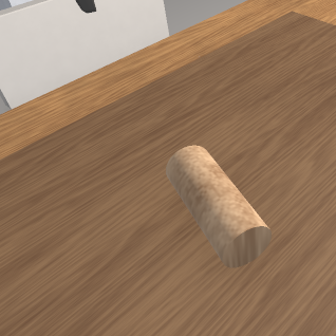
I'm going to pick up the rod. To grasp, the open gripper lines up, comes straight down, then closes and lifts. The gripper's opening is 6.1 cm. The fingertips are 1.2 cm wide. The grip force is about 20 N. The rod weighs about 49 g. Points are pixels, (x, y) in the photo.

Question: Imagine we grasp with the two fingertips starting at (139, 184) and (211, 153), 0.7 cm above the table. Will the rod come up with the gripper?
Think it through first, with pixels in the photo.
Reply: Way in: clear.
Between the pads: nothing. They close 0.7 cm to the side of it.
Answer: No
